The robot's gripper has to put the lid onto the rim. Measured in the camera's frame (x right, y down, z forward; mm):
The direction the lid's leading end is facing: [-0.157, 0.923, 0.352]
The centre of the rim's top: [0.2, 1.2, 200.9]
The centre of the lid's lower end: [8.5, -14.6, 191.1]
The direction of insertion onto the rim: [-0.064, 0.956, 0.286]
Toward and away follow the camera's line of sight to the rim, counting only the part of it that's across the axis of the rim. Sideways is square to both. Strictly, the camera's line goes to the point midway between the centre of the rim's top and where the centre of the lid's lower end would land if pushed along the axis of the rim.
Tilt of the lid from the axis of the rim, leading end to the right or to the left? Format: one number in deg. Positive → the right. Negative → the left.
-6
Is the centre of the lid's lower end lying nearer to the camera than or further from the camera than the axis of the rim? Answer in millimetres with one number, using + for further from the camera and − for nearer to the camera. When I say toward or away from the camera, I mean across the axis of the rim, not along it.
-4.6
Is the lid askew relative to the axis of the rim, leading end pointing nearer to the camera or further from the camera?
further
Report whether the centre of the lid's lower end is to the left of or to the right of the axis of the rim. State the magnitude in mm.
7.2 mm right
